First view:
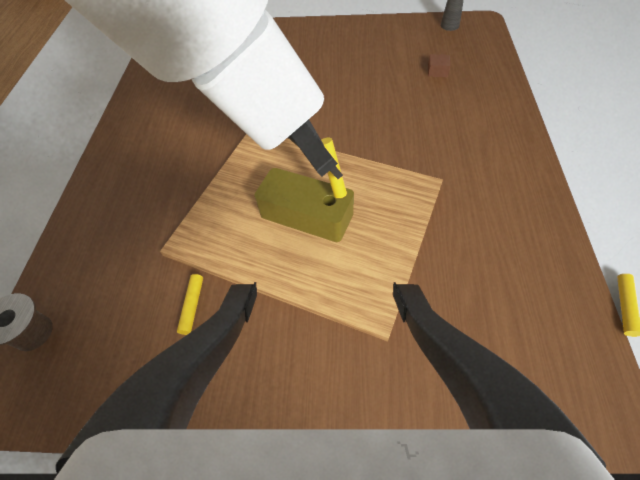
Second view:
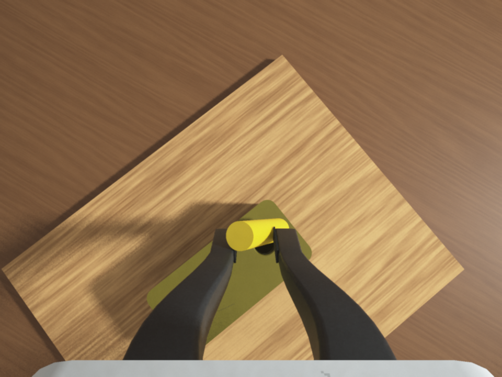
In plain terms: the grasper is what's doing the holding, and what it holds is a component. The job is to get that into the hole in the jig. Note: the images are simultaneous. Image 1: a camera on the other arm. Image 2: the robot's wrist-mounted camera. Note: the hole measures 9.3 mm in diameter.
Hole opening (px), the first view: (329, 200)
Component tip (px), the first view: (340, 194)
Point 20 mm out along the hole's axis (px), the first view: (328, 181)
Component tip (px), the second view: (278, 229)
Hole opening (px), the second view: (264, 244)
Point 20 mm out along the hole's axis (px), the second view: (266, 245)
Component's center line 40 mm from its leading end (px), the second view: (241, 235)
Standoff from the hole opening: 8 mm
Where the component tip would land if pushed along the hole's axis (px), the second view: (276, 229)
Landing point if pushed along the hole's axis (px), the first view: (340, 201)
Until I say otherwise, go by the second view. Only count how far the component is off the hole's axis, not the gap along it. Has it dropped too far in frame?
No
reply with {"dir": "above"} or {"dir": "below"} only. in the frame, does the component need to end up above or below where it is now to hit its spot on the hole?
{"dir": "below"}
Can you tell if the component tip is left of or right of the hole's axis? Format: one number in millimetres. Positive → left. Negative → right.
-5
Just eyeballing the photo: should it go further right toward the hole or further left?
It should go further left.
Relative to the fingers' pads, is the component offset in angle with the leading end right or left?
Right
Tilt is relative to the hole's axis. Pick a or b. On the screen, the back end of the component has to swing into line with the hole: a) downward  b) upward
b
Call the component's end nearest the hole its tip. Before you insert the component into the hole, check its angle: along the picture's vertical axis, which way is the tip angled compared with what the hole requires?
Up
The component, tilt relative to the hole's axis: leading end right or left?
Right
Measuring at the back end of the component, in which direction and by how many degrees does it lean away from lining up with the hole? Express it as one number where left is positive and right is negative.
+20.6°
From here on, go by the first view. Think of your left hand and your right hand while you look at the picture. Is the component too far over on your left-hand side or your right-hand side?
It's too far over on the right-hand side.
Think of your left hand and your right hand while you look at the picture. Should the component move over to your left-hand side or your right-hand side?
It should move over to the left-hand side.
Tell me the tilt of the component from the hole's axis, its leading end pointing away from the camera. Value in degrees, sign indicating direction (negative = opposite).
-17.1
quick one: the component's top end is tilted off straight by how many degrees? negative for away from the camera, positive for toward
-17.1°
